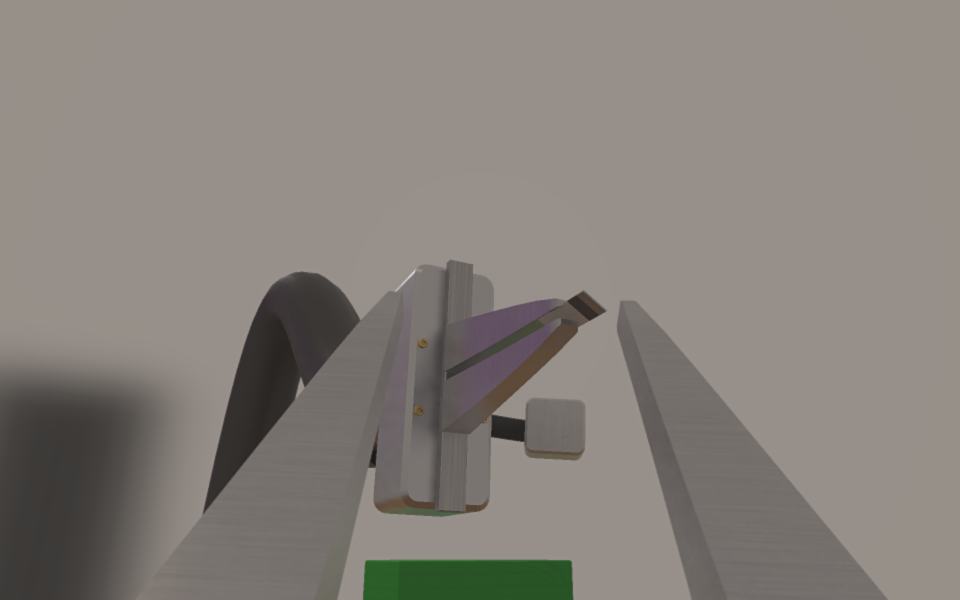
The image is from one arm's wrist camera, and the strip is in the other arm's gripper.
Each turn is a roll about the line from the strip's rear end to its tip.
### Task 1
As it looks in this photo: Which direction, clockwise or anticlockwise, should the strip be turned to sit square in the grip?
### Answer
Anticlockwise
